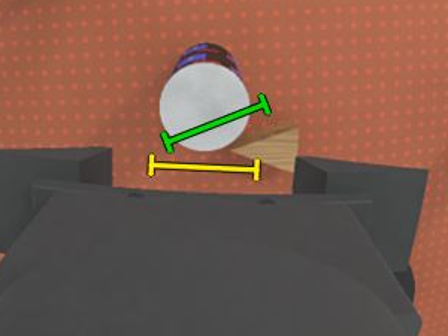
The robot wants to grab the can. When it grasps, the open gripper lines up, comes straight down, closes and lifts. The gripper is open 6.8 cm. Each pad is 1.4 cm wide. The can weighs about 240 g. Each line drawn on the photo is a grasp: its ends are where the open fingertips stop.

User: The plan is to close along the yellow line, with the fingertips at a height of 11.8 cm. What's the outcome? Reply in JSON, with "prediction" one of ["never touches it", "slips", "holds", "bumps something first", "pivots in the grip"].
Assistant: {"prediction": "never touches it"}
